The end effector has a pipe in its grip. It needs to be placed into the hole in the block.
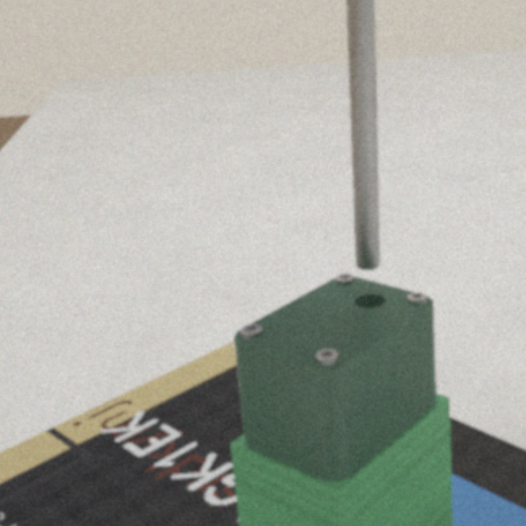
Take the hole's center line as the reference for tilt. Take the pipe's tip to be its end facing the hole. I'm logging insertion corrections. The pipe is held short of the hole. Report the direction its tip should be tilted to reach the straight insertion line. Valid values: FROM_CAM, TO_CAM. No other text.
TO_CAM
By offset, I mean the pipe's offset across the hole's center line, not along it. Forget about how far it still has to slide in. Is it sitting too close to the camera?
No
